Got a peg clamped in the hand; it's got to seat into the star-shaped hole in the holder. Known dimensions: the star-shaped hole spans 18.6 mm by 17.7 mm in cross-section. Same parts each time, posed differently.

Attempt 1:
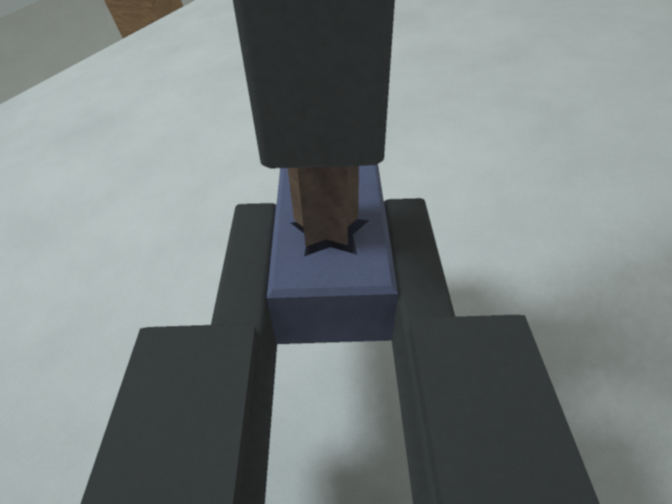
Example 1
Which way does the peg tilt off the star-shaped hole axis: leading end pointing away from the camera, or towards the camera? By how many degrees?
0 degrees
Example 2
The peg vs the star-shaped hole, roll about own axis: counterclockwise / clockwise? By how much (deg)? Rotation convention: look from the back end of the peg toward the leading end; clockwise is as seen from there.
0 degrees
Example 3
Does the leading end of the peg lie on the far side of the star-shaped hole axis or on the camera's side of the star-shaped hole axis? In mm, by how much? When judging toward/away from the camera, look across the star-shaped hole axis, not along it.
Far side, 1 mm
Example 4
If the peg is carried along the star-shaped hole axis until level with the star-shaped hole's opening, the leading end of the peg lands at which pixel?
(326, 229)
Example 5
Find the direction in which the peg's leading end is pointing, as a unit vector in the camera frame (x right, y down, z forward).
[0.02, 0.69, 0.73]
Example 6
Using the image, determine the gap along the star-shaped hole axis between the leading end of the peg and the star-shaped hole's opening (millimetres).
0 mm

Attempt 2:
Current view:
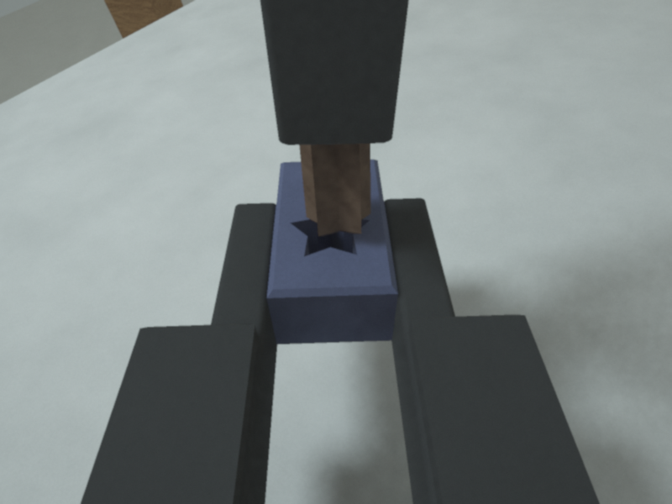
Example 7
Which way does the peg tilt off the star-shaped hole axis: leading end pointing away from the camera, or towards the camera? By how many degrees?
Towards, 13 degrees
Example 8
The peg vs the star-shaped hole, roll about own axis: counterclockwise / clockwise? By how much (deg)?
0 degrees
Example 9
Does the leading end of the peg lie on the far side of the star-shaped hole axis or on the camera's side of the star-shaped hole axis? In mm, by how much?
0 mm
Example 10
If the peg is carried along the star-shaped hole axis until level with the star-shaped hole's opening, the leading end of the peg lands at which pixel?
(339, 228)
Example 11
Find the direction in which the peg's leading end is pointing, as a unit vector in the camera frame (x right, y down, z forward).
[0.05, 0.83, 0.55]
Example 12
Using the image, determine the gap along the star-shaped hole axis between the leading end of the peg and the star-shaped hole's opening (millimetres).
2 mm

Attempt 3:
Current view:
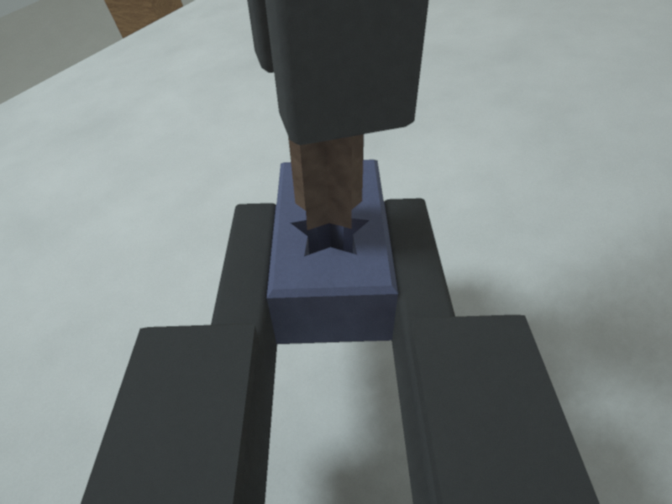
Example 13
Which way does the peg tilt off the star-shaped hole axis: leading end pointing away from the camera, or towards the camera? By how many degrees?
0 degrees
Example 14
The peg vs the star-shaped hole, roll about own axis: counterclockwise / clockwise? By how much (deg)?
0 degrees
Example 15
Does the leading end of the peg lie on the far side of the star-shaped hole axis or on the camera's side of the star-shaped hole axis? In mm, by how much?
0 mm
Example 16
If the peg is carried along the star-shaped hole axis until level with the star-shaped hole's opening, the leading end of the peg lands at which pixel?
(329, 230)
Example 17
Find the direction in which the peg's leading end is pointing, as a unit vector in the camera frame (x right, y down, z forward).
[0.02, 0.69, 0.72]
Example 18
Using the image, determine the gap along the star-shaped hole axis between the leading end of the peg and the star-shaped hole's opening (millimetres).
5 mm

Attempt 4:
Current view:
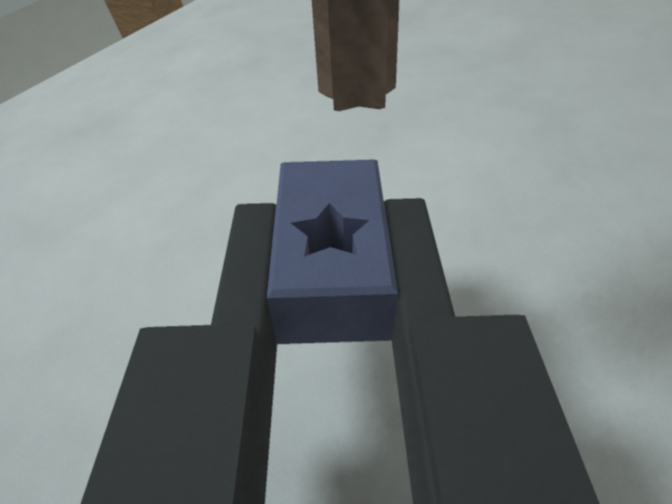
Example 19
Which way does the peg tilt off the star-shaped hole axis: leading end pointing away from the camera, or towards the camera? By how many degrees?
Towards, 5 degrees
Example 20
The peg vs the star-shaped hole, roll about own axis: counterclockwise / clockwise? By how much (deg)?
0 degrees
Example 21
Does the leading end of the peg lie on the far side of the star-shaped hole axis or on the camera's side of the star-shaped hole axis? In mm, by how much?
Far side, 5 mm
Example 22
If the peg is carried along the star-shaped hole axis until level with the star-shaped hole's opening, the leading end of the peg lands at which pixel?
(356, 215)
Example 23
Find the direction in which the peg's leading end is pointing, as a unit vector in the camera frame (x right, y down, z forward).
[0.05, 0.75, 0.66]
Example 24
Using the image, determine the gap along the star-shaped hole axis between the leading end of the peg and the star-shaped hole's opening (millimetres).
29 mm

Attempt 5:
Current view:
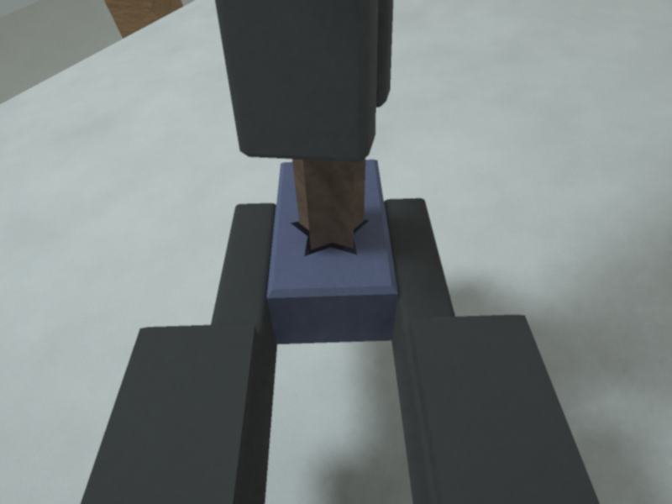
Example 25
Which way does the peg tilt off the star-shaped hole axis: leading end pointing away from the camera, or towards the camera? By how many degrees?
0 degrees
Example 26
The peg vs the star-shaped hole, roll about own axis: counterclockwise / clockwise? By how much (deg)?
0 degrees
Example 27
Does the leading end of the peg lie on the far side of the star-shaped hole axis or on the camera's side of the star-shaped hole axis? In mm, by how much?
Camera's side, 1 mm
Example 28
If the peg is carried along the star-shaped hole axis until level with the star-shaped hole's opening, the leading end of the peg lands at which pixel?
(331, 232)
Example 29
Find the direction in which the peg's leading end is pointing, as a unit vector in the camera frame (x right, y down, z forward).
[0.02, 0.69, 0.73]
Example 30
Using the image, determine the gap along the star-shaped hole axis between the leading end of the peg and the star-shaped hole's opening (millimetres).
0 mm

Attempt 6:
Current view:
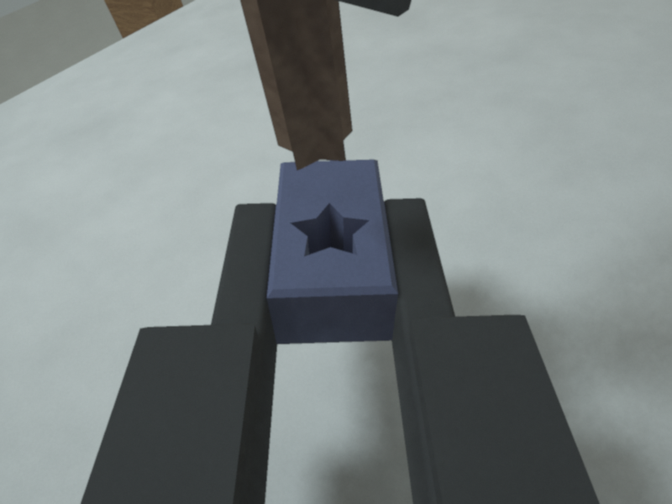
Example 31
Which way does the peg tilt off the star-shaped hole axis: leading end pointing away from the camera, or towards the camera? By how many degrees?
Away, 3 degrees
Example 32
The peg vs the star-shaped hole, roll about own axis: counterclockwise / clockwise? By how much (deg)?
Counterclockwise, 8 degrees
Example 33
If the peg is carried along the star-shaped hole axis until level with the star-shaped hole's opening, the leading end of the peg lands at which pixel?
(322, 230)
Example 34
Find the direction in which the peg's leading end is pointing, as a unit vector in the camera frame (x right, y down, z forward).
[0.12, 0.64, 0.76]
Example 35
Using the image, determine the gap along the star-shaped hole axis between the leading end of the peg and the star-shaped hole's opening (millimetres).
22 mm
